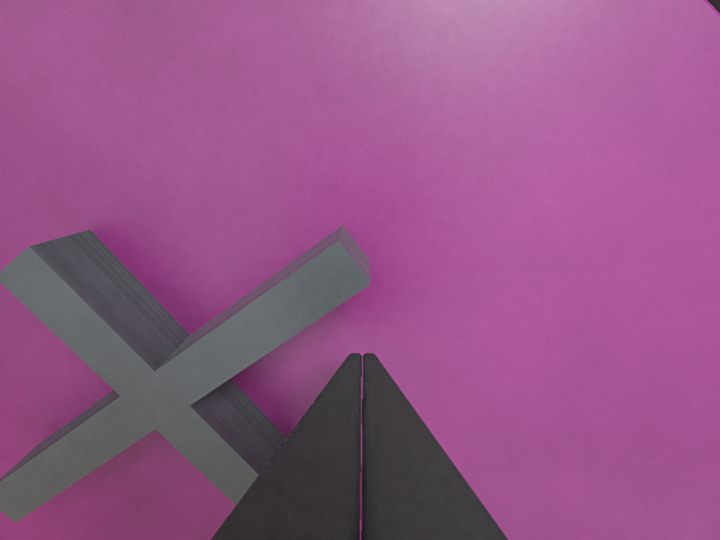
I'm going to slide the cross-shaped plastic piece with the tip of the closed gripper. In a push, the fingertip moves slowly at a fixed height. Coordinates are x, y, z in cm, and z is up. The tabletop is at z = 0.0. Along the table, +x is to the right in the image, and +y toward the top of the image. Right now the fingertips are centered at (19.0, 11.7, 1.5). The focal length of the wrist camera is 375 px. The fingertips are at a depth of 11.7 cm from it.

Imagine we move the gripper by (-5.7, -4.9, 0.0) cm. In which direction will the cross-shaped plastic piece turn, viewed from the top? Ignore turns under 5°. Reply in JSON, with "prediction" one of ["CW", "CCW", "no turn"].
{"prediction": "CW"}
